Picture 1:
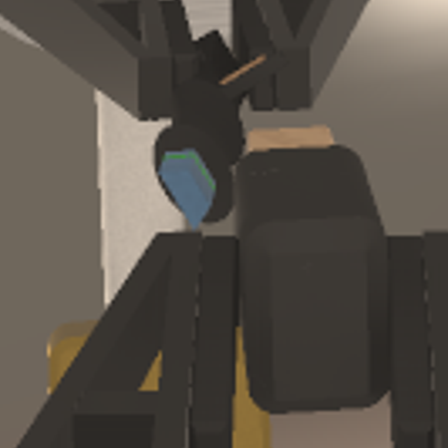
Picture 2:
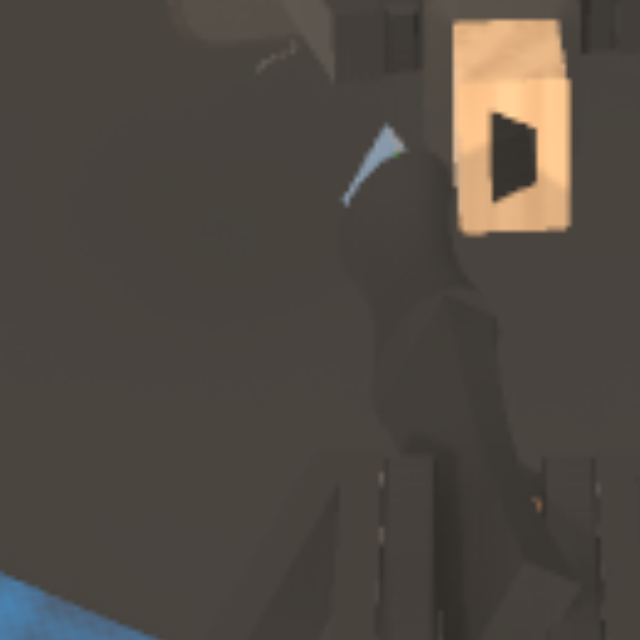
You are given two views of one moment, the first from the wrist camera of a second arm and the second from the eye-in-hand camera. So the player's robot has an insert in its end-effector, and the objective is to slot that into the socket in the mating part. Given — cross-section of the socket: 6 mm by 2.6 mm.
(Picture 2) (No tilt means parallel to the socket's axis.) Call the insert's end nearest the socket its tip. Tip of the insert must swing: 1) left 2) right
2

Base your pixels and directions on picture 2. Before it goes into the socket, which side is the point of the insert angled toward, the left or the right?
It's angled toward the left.

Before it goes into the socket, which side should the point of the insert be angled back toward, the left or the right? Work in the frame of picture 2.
It should be angled back toward the right.

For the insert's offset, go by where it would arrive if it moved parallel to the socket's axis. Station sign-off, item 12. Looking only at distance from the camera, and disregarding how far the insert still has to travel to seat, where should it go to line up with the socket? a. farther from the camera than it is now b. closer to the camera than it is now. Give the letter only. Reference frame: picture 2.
a

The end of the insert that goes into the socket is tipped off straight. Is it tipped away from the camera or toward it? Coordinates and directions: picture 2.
away

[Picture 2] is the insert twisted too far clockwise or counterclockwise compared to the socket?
clockwise

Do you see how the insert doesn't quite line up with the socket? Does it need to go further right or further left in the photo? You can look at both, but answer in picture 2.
It needs to go further right.

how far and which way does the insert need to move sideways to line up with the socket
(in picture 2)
7.5 mm right
